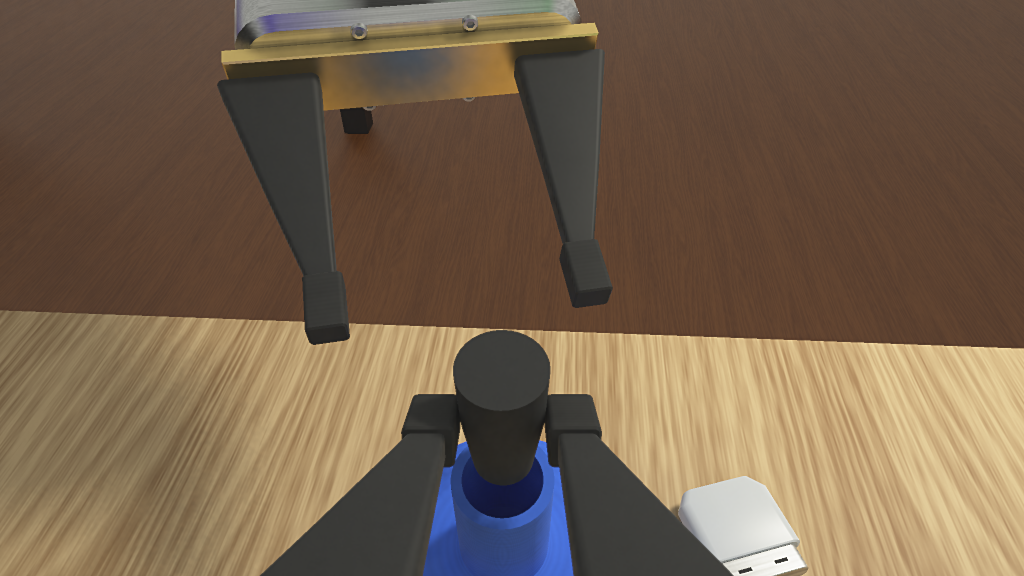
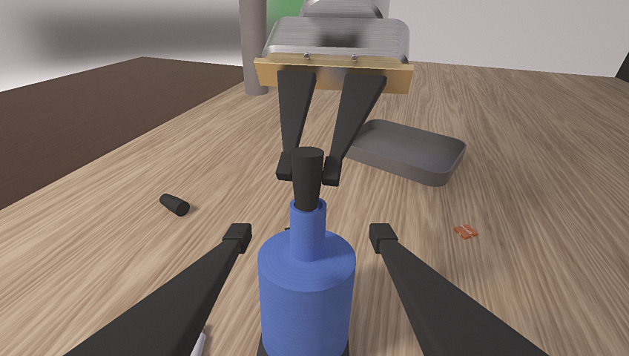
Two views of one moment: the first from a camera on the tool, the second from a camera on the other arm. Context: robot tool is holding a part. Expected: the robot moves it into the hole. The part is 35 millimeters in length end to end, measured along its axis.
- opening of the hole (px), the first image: [502, 478]
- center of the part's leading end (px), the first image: [503, 457]
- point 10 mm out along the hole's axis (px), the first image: [502, 457]
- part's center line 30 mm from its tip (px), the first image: [502, 384]
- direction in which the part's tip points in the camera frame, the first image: [0.00, 0.66, 0.75]
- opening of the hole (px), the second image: [308, 204]
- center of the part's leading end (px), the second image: [306, 205]
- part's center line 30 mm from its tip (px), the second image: [307, 160]
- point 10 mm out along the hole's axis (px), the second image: [308, 190]
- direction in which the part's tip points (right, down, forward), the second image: [-0.03, 0.91, 0.41]
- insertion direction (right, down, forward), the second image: [-0.03, 0.91, 0.41]
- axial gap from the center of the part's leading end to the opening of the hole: 1.4 mm
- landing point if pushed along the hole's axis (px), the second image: [306, 207]
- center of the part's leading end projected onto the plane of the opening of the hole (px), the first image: [503, 460]
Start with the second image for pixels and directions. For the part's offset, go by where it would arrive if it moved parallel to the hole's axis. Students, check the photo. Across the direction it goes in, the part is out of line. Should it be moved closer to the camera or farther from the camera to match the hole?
Farther
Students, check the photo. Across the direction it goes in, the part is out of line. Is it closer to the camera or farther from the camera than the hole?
Closer
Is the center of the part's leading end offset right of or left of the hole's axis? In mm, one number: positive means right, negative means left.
-1.1
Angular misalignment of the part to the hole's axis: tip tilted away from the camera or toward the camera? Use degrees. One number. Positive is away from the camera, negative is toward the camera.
0
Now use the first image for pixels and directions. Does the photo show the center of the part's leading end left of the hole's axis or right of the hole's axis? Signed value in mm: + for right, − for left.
+0.3
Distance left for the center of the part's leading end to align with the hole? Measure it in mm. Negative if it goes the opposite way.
+0.3
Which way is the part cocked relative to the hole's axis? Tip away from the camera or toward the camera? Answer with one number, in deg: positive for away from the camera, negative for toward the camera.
0
